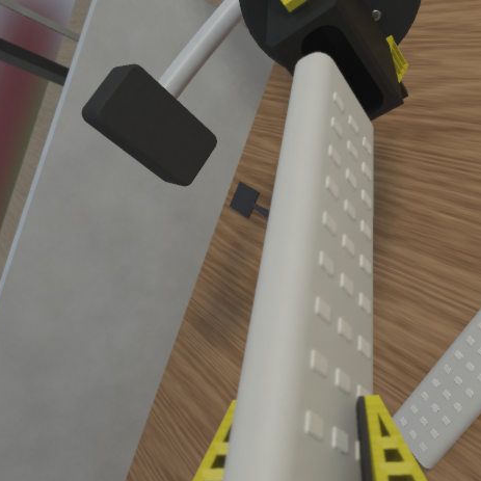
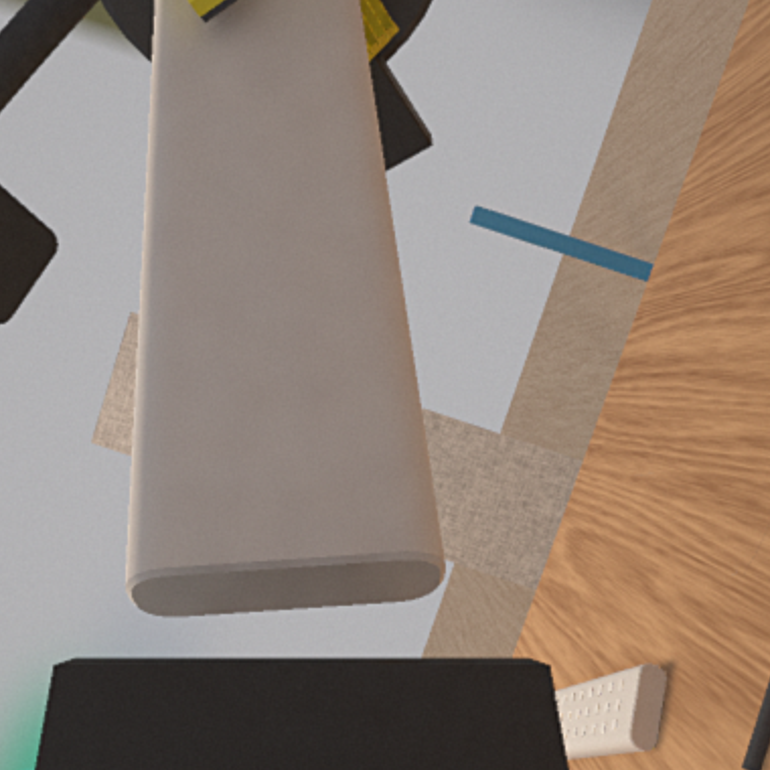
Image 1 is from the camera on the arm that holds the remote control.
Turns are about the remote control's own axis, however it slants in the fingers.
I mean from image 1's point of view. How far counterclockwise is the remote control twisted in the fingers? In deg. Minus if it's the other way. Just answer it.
+31

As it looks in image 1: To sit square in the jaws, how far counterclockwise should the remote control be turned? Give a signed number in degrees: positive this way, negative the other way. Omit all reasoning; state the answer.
-31

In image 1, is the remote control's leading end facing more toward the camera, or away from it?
away

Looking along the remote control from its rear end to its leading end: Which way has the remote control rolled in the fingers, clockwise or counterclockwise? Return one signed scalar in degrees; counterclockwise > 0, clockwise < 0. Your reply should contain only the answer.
+31

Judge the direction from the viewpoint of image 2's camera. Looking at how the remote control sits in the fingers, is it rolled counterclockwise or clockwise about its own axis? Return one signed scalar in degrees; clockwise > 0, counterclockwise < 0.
+31
